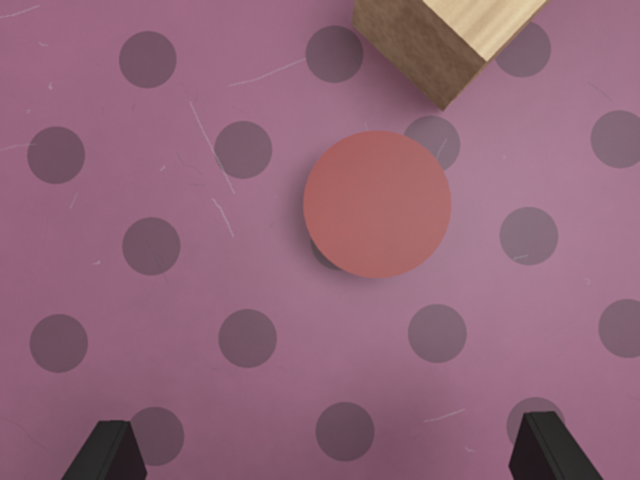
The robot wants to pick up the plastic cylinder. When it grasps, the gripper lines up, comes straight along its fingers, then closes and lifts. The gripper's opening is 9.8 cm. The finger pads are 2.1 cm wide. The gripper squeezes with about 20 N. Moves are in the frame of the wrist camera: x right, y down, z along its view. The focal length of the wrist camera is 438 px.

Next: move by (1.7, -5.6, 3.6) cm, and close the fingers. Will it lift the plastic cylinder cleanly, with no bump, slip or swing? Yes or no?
No

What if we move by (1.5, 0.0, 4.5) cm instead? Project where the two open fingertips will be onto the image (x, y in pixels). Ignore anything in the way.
(230, 388) and (500, 382)

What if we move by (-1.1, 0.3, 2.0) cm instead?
(130, 425) and (450, 419)

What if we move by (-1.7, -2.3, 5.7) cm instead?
(155, 320) and (405, 314)
